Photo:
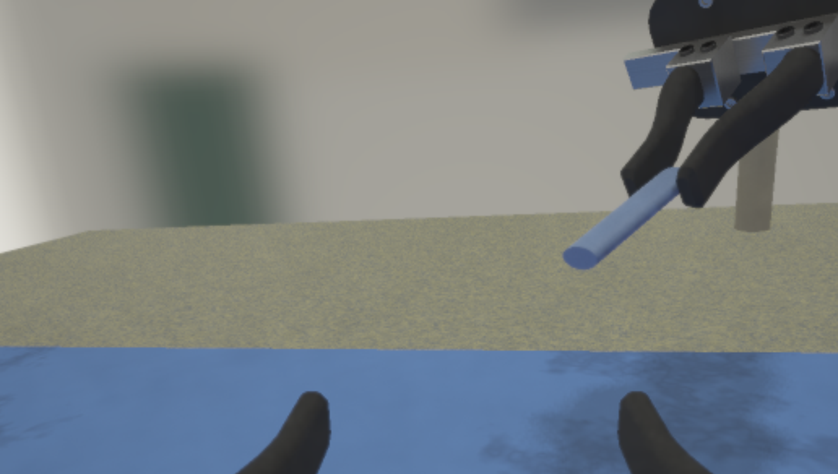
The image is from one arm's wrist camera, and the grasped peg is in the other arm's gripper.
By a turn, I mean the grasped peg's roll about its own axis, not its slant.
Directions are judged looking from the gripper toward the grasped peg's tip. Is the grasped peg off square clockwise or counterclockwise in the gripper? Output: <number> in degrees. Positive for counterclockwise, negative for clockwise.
-14
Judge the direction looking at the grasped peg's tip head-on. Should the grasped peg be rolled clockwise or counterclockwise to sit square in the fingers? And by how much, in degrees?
clockwise, 14 degrees
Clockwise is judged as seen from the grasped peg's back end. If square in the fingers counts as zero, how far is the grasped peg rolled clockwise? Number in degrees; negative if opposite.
14
